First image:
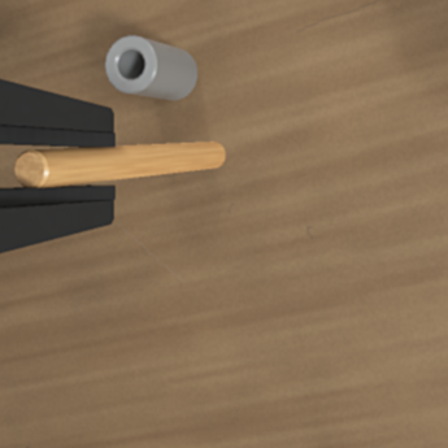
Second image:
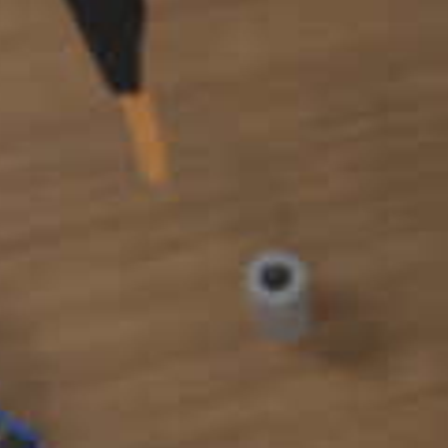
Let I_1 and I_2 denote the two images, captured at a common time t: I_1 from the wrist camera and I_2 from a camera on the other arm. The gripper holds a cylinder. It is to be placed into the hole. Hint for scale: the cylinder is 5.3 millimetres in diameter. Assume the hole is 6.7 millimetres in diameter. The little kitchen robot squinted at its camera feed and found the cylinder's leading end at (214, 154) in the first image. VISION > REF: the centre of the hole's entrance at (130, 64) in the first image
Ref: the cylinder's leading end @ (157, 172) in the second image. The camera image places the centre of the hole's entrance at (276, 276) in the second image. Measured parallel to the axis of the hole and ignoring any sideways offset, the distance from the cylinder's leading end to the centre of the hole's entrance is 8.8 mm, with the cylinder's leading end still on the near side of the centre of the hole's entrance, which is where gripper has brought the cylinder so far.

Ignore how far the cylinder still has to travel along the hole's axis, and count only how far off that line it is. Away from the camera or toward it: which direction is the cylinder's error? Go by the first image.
Toward the camera.
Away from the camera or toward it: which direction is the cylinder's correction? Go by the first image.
Away from the camera.
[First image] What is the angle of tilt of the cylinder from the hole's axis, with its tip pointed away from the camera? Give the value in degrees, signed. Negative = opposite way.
0.5
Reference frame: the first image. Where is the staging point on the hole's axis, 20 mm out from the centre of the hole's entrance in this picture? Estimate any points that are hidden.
(72, 51)
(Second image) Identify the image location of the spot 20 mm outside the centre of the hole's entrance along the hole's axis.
(268, 230)
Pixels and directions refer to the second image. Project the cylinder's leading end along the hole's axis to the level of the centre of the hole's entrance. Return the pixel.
(163, 193)
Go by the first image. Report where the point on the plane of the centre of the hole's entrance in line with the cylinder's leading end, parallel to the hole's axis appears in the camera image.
(233, 155)
